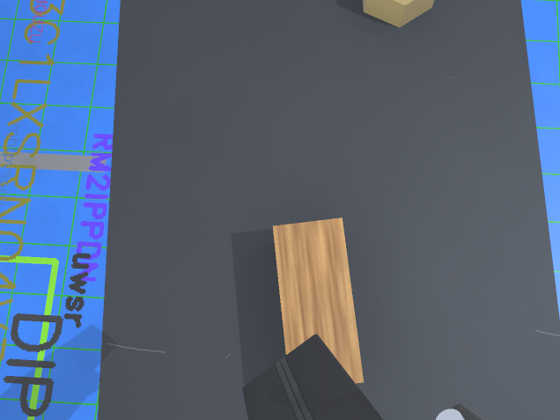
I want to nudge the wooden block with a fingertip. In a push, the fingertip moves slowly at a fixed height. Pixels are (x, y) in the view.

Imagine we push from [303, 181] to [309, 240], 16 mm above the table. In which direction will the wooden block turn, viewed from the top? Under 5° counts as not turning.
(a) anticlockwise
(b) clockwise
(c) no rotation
c
